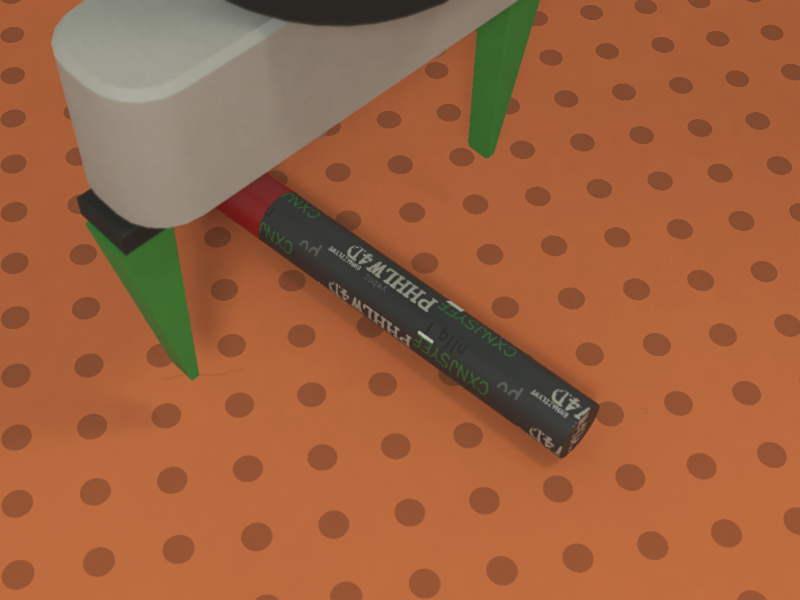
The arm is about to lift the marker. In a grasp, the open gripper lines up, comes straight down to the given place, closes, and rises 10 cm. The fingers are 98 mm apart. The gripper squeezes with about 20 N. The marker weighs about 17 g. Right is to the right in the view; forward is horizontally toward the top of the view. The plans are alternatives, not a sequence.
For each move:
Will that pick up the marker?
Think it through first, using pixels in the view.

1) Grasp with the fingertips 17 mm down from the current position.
Open fingertips: [197, 405] and [473, 194]
Their height above the table: 7 mm
Way in: clear.
The fingers overlap it by 10 mm from their tips.
Width at the pads: 16 mm
Once gripped, the pads press on it head-on.
Weight: about 17 g
Center of mass: [361, 275], 0 mm horizontally from the middle of where it's gripped
The pads can hold that.
Answer: Yes.

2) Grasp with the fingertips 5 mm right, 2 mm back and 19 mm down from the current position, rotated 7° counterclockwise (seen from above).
Open fingertips: [234, 428] and [475, 192]
Their height above the table: 5 mm
Way in: clear.
The fingers overlap it by 11 mm from their tips.
Width at the pads: 16 mm
Once gripped, the pads press on it head-on.
Weight: about 17 g
Center of mass: [361, 275], 4 mm horizontally from the middle of where it's gripped
The pads can hold that.
Answer: Yes.
